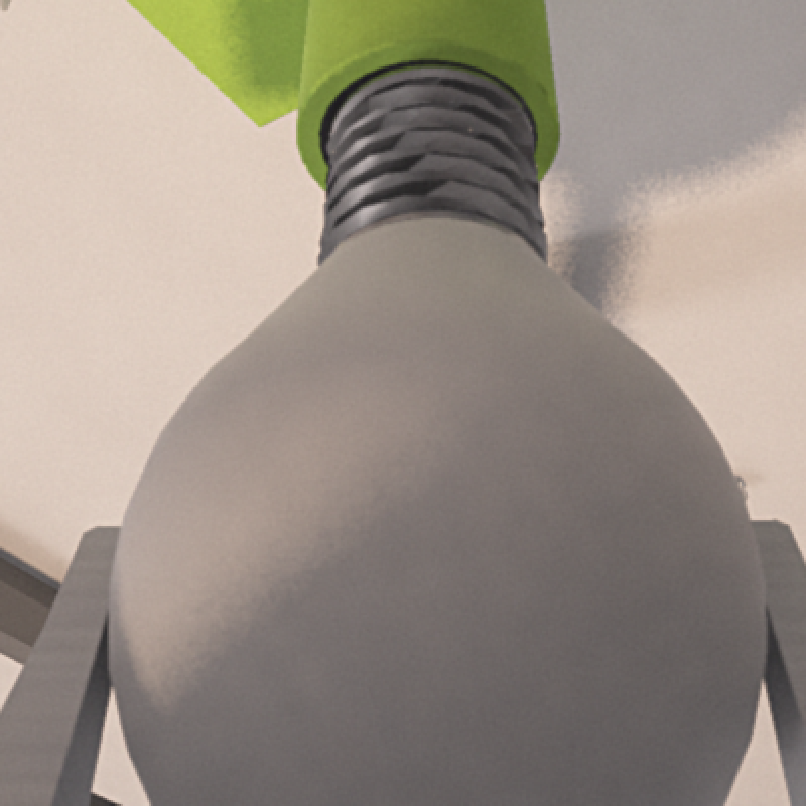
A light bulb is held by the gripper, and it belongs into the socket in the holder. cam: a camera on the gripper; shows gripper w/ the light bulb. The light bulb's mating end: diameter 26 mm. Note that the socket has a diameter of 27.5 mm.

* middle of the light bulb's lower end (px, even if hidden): (431, 139)
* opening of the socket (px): (428, 141)
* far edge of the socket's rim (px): (429, 214)
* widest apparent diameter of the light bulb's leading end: 188 px
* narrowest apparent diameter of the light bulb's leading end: 139 px
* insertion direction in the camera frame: [-0.01, -0.68, 0.73]

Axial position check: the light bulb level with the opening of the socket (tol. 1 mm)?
yes
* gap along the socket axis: 0.7 mm
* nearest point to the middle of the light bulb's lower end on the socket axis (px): (428, 145)
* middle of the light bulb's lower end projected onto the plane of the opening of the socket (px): (431, 135)

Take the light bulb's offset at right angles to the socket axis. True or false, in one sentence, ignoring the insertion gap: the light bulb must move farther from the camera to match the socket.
True, it must move farther from the camera.

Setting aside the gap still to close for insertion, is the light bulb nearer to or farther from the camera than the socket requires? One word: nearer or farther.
nearer
